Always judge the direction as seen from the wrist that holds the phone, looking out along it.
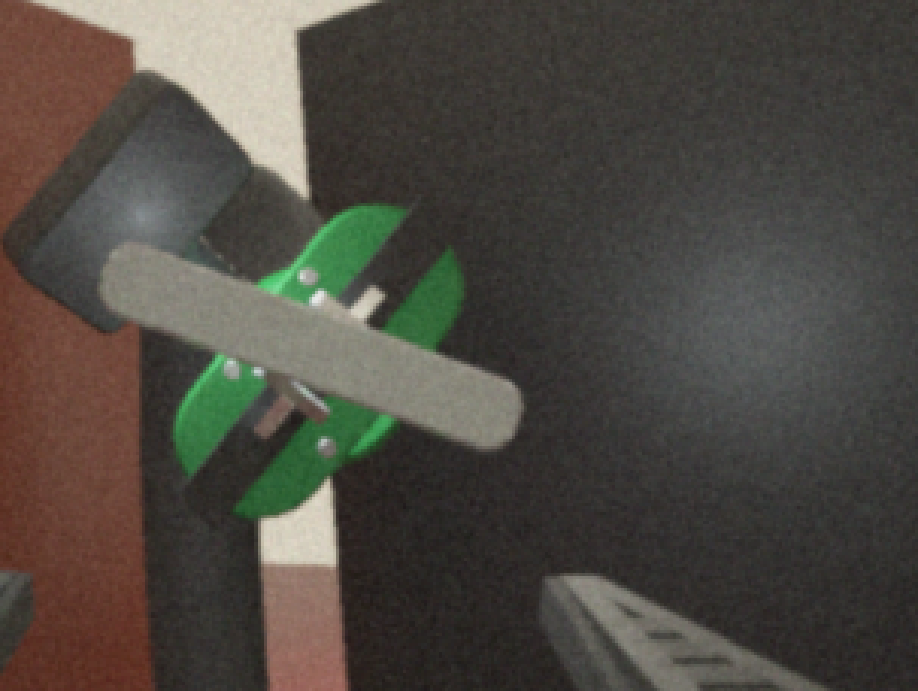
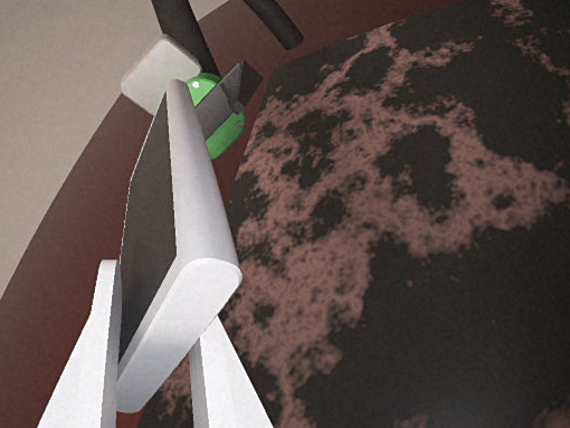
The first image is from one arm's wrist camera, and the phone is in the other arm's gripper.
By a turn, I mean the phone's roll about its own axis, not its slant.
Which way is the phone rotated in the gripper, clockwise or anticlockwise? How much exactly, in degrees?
19.3 degrees clockwise
